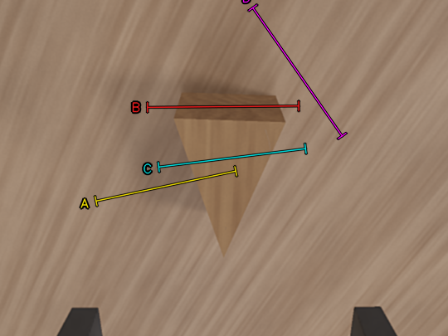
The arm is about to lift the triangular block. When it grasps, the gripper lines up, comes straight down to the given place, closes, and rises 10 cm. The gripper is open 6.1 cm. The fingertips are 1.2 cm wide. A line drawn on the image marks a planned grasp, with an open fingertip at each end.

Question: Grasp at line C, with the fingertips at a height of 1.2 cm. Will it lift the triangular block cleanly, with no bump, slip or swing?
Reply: Yes
